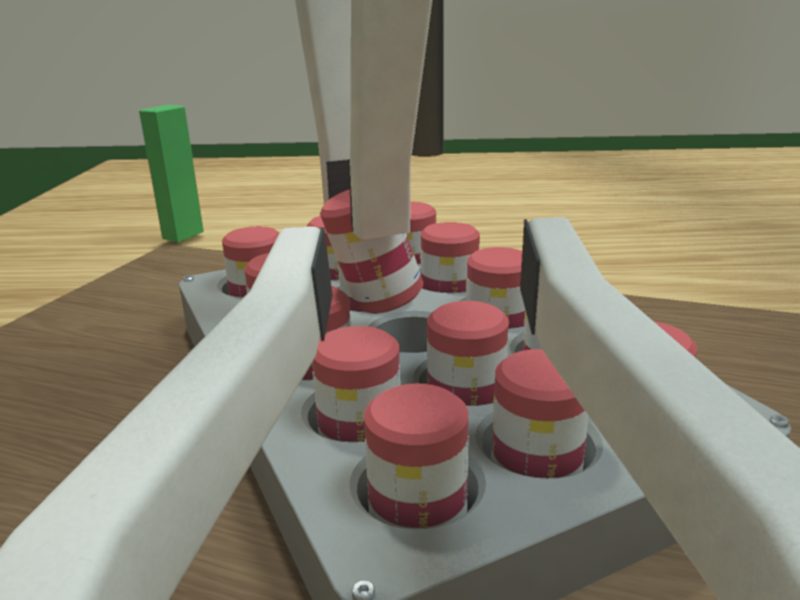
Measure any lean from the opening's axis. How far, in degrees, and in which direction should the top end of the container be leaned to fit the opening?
17° to the right

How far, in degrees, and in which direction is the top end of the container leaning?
17° to the left

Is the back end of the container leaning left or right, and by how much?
Left, 17°

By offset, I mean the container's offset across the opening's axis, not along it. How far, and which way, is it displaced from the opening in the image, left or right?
8.8 mm left

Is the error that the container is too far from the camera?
No

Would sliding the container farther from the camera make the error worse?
No

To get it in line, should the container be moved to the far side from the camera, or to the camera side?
To the far side from the camera, 3.5 mm.
